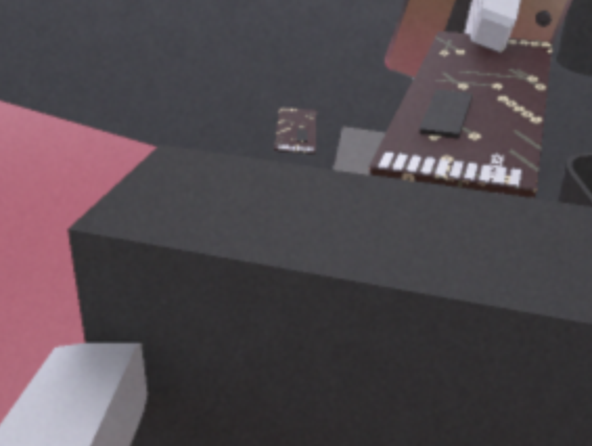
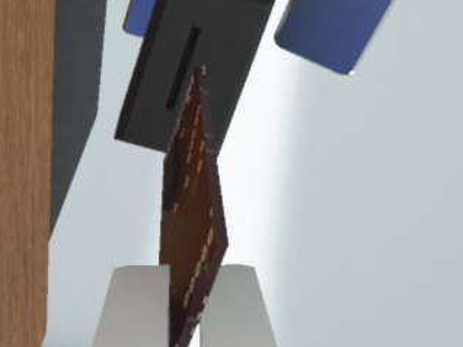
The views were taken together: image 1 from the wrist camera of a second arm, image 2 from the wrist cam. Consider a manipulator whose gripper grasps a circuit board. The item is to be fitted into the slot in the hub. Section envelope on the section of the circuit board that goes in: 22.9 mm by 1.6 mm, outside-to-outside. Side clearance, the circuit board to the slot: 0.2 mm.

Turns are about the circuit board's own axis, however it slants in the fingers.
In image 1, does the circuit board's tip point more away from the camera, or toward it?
toward

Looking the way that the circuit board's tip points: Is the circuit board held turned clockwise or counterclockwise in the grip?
clockwise

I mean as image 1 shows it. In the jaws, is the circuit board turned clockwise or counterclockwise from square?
counterclockwise
